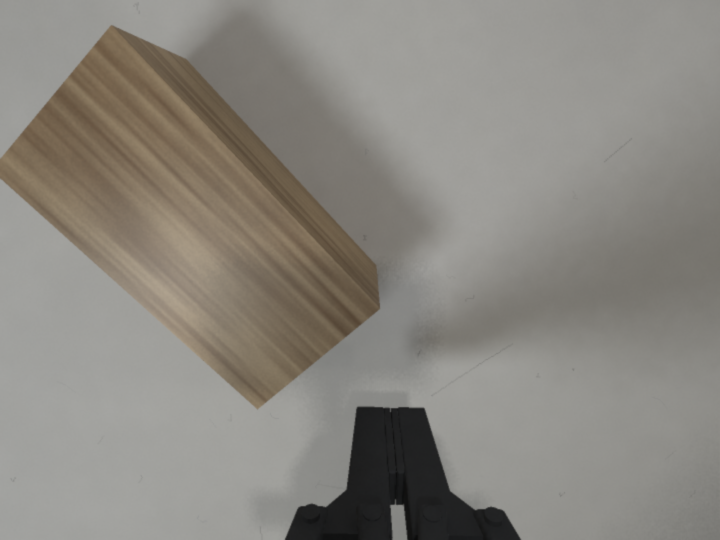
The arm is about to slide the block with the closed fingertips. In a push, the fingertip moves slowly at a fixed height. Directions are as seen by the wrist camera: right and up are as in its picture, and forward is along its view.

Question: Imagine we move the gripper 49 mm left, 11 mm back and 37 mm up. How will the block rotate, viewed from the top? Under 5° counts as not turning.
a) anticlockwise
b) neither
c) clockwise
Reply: c

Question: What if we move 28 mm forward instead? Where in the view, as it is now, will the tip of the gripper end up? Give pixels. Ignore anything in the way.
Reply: [385, 398]

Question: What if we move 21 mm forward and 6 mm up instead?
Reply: [386, 387]

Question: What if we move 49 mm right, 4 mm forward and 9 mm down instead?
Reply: [520, 442]
